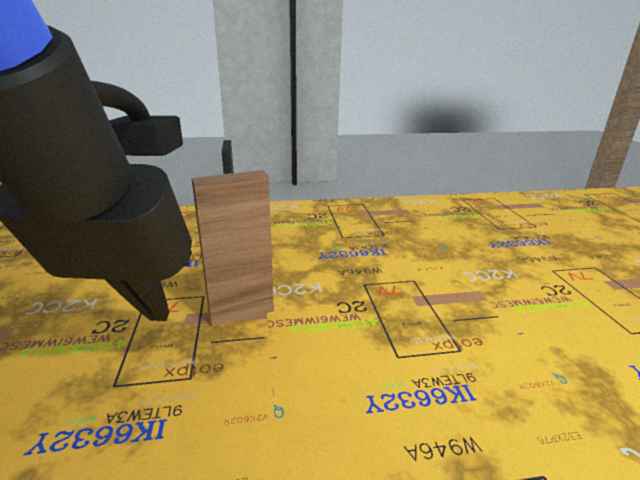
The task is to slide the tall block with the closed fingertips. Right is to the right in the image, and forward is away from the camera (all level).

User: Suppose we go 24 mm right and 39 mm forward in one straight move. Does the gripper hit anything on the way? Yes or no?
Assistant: Yes
